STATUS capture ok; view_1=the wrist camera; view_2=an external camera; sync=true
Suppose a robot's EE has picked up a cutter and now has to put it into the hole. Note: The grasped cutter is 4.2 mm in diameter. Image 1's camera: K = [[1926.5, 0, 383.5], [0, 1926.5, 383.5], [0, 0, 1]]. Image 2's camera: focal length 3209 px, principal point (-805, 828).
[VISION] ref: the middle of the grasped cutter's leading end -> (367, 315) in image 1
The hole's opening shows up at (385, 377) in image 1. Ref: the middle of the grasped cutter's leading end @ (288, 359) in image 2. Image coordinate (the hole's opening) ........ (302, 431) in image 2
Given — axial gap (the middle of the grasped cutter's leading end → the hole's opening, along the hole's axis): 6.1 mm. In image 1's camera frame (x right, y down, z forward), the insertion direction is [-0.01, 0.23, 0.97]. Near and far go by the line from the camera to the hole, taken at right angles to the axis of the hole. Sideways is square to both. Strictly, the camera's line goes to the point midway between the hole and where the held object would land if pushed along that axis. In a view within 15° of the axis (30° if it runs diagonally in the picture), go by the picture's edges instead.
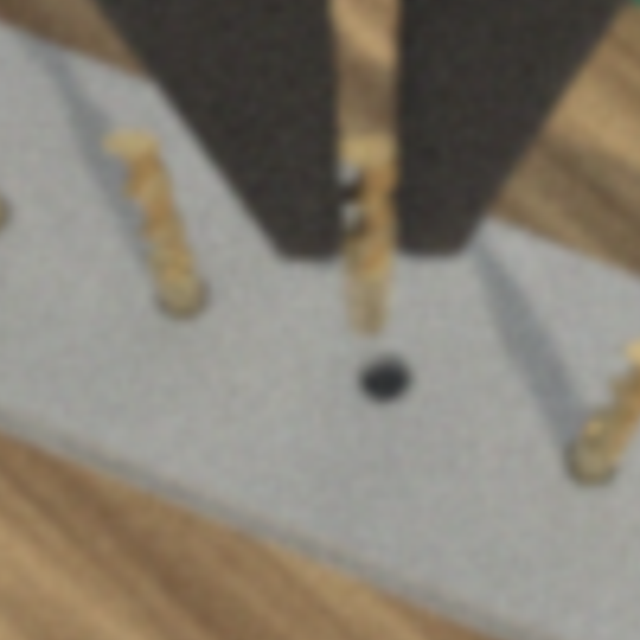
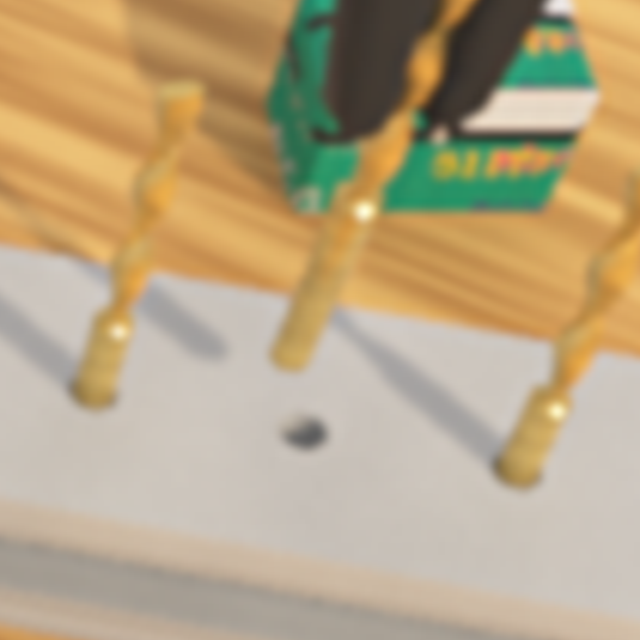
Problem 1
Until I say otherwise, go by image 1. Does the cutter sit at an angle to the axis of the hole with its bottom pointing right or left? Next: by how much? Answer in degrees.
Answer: 0°
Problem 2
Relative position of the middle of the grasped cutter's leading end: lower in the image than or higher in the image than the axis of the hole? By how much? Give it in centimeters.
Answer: higher, 0.4 cm
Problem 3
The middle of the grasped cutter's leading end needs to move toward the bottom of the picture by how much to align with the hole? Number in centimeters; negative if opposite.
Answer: 0.4
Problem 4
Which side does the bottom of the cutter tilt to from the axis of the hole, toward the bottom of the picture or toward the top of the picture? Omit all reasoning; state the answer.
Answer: up
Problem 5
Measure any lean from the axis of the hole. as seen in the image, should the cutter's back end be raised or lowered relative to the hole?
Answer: it should be raised.
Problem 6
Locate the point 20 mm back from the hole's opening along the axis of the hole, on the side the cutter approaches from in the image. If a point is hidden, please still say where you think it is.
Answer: (386, 319)
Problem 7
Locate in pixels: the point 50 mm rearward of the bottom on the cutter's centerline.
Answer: (369, 165)
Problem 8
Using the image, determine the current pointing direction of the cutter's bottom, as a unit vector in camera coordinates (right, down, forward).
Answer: [-0.01, 0.16, 0.99]
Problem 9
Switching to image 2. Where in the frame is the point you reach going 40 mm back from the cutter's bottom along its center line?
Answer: (413, 72)
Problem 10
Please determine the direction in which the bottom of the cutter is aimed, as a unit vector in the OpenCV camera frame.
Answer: [0.02, 0.51, 0.86]
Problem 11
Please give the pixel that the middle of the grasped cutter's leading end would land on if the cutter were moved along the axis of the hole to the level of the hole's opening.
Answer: (273, 401)
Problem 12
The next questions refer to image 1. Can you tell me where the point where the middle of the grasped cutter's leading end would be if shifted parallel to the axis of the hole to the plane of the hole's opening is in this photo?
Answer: (367, 332)
